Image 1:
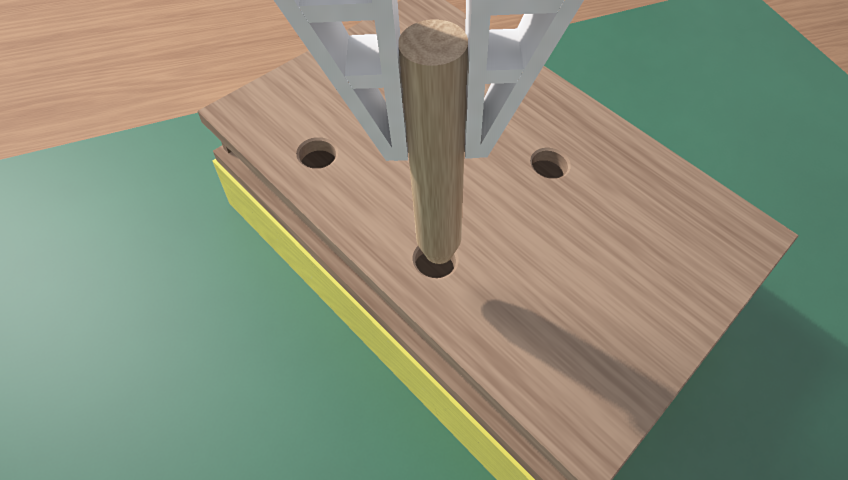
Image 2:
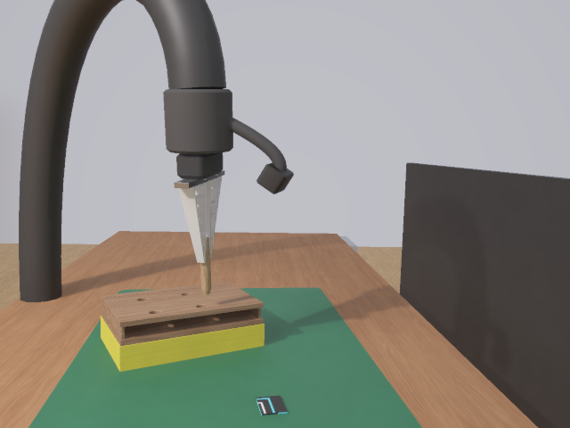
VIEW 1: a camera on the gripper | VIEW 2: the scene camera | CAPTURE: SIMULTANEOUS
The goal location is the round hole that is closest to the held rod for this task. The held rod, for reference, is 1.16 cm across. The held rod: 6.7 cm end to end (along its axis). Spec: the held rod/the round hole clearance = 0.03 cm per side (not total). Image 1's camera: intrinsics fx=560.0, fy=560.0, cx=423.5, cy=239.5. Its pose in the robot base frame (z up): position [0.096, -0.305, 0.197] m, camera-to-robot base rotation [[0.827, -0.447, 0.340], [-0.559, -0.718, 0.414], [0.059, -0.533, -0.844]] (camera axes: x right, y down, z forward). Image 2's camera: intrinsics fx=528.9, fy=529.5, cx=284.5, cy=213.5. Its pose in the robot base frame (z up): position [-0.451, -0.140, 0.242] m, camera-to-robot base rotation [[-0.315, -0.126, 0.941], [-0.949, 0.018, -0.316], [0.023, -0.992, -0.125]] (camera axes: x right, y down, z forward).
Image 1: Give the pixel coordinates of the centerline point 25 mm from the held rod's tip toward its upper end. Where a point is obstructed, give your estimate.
(437, 195)
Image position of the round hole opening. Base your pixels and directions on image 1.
(435, 258)
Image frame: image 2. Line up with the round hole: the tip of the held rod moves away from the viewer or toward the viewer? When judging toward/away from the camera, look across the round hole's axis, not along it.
away
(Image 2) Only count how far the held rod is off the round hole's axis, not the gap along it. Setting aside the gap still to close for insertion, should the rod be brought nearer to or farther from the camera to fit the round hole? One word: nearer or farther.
farther
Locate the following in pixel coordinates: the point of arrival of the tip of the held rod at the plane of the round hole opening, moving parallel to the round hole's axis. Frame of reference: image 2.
(206, 306)
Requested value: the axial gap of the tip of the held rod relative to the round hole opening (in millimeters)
15.5
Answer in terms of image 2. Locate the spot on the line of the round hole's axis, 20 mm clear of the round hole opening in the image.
(201, 289)
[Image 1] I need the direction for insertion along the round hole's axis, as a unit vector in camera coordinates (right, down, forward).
[-0.06, 0.53, 0.84]
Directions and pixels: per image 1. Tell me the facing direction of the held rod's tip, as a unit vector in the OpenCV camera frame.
[0.04, 0.53, 0.84]
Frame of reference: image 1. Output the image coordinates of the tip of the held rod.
(439, 251)
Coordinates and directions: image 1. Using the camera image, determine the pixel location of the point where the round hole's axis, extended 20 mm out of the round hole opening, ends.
(441, 221)
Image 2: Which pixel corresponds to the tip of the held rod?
(206, 293)
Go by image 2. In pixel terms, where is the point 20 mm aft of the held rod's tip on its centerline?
(206, 277)
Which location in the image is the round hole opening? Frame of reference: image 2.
(201, 306)
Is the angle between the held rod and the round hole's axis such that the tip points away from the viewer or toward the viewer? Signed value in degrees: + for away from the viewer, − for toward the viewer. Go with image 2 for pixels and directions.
5.1
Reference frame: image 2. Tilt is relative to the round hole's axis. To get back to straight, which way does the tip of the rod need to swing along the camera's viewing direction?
Toward the camera
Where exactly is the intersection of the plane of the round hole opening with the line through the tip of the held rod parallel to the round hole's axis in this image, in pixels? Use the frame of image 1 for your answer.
(434, 278)
